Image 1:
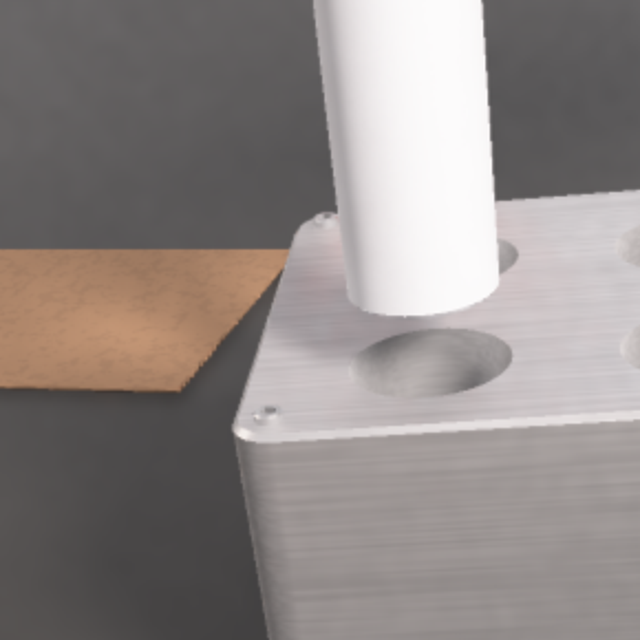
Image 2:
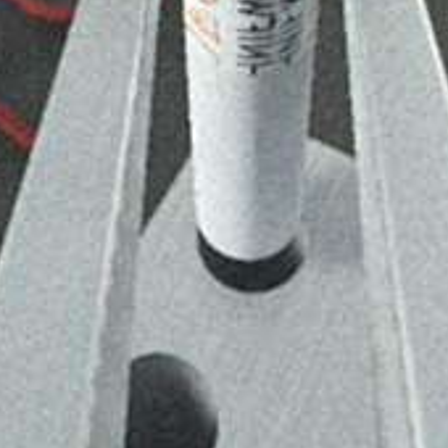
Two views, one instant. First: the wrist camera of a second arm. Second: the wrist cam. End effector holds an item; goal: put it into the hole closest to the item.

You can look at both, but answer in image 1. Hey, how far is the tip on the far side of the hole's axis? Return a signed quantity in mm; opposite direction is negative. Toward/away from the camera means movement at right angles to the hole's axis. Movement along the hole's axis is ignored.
-0.8
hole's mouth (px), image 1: (430, 361)
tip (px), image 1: (423, 292)
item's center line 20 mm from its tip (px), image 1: (410, 148)
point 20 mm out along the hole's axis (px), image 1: (417, 225)
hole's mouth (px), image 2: (252, 235)
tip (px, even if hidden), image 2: (249, 208)
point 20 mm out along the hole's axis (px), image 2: (252, 186)
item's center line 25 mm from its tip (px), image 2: (249, 142)
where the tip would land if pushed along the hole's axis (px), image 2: (249, 234)
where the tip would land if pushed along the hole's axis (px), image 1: (430, 364)
